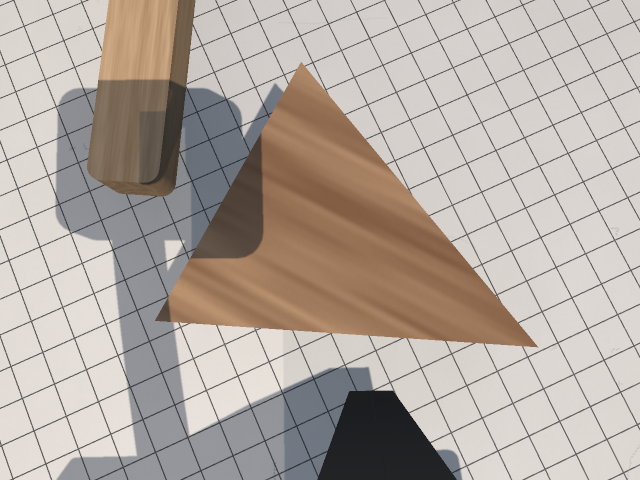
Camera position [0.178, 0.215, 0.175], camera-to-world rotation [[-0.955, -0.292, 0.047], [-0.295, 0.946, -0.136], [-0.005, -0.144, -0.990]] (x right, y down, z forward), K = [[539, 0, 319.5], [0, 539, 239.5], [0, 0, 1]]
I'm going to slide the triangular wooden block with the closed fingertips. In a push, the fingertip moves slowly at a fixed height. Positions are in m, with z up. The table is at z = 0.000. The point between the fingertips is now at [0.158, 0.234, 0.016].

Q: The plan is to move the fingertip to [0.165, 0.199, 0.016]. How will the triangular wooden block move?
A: It slides, and turns counterclockwise by about 15° (seen from above).

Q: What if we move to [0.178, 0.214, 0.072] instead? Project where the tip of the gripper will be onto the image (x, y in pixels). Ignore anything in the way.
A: [322, 312]

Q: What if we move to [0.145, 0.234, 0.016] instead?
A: [413, 415]
